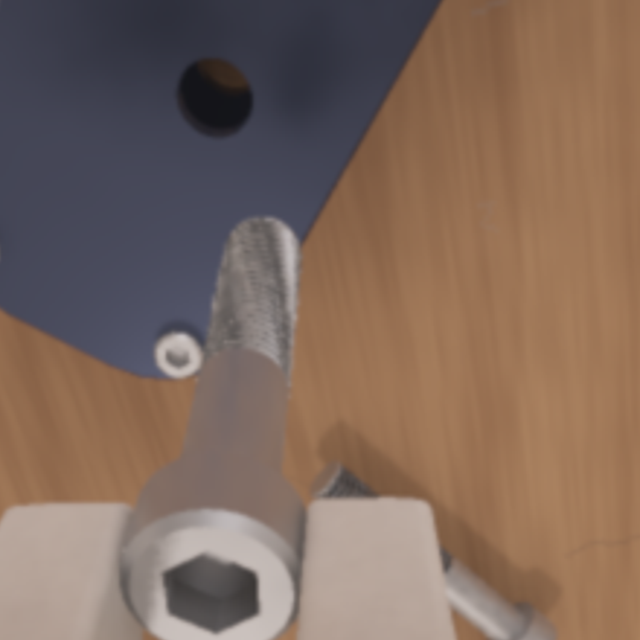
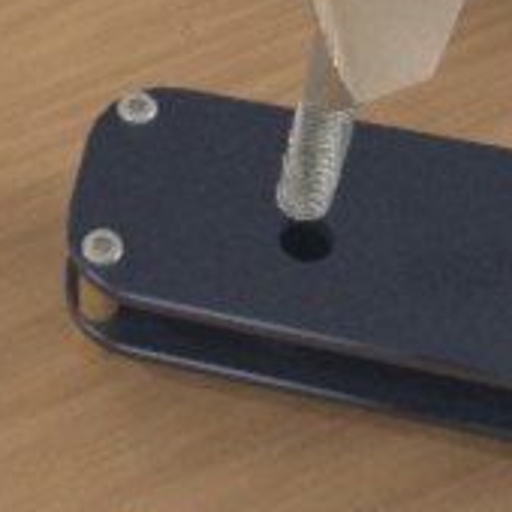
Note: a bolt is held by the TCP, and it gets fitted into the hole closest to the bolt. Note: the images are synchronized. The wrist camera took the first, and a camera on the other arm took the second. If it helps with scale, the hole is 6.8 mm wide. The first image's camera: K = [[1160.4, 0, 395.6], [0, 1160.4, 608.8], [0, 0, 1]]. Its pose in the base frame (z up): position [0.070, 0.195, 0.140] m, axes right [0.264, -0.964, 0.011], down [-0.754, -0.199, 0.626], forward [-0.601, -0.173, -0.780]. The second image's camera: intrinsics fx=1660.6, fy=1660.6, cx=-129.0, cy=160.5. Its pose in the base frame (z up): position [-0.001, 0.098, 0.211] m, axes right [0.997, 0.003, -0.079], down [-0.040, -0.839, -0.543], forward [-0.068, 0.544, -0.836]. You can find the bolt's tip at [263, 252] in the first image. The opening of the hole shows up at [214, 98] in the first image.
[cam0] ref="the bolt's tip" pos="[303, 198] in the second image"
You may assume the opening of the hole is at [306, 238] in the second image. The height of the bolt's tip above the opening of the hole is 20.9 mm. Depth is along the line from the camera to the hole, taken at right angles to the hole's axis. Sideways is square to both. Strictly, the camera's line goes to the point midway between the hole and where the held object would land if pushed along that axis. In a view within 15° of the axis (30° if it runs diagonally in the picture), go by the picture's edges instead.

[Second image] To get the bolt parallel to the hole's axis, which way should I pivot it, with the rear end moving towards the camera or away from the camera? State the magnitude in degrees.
1° away
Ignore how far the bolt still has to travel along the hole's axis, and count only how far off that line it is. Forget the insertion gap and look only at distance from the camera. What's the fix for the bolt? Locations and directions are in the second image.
Move it away from the camera.
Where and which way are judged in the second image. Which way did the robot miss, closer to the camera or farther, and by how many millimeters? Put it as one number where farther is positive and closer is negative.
-7.9 mm
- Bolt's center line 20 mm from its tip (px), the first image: [245, 376]
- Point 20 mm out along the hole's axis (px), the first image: [185, 173]
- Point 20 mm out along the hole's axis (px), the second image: [330, 149]
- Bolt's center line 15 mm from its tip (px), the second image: [322, 124]
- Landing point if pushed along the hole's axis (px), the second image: [279, 288]
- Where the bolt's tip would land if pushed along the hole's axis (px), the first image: [281, 164]
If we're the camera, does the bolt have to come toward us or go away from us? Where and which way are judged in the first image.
toward us
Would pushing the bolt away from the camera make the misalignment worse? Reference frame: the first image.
Yes
